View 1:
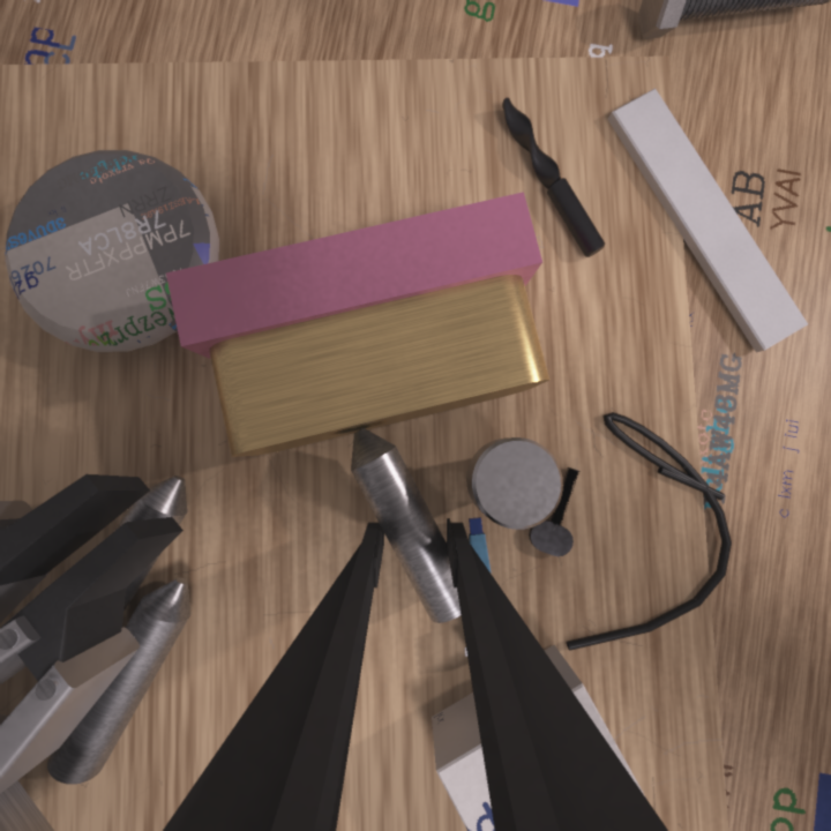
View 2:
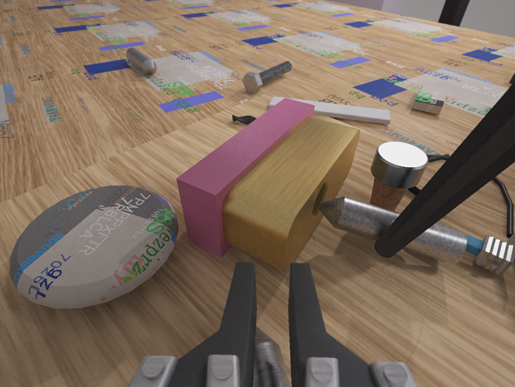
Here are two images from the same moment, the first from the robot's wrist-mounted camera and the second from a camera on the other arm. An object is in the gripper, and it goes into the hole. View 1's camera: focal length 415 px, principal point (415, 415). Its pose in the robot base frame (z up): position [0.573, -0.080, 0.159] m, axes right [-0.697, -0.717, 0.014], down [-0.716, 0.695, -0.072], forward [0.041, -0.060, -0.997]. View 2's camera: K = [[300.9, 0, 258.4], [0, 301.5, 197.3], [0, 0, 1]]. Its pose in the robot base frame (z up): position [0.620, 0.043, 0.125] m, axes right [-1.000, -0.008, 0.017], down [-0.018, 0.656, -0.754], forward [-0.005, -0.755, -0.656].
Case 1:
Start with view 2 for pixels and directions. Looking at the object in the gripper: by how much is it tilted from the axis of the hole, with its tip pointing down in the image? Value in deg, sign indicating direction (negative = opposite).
4
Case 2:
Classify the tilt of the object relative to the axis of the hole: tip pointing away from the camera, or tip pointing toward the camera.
toward
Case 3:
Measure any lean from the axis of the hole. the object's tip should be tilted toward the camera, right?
no
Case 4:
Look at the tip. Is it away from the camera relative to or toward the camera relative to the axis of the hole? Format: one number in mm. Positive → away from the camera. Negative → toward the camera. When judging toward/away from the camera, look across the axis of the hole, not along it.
1.9
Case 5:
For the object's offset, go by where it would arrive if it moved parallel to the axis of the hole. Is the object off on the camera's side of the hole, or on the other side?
the other side
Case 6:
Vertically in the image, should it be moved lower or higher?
Higher
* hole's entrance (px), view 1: (359, 427)
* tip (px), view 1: (359, 430)
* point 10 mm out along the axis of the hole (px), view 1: (366, 458)
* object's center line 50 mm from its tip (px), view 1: (427, 560)
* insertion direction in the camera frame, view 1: [-0.24, -0.97, 0.07]
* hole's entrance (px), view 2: (320, 199)
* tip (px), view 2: (319, 206)
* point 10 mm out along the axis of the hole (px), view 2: (339, 206)
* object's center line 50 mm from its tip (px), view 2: (418, 236)
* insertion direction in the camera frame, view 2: [-0.86, -0.35, 0.38]
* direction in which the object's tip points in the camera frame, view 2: [-0.95, -0.29, 0.13]
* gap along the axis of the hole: 0.7 mm
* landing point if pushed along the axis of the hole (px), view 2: (318, 205)
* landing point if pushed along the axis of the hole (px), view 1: (358, 428)
